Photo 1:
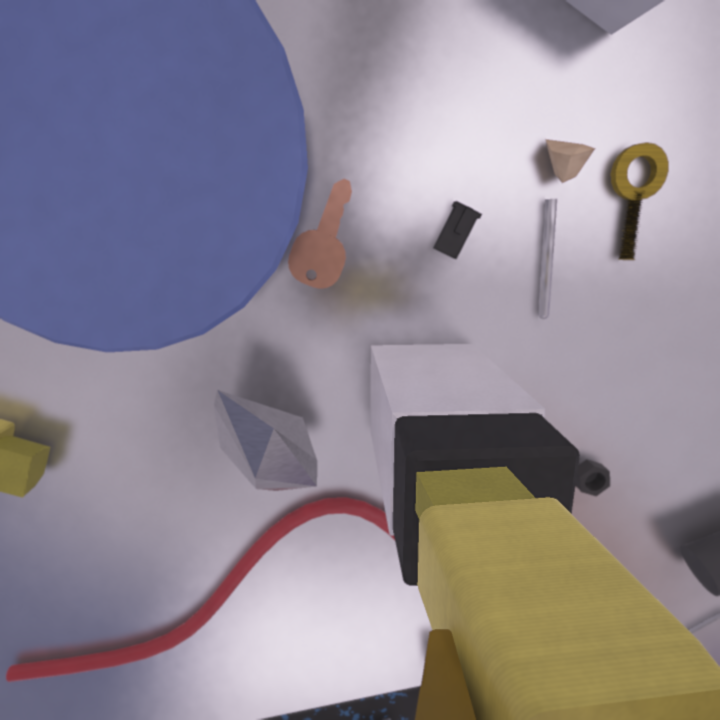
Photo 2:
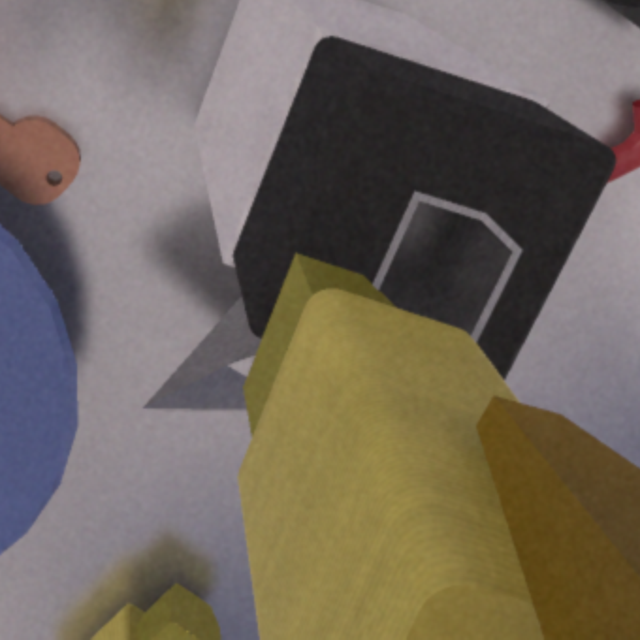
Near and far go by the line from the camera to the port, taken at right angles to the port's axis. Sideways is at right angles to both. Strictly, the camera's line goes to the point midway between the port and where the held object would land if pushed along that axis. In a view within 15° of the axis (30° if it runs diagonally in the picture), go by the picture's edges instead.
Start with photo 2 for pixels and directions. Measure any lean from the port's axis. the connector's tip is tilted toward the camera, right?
no

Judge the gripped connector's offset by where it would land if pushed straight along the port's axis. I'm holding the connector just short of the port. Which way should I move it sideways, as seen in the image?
Right.

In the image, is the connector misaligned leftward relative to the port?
Yes
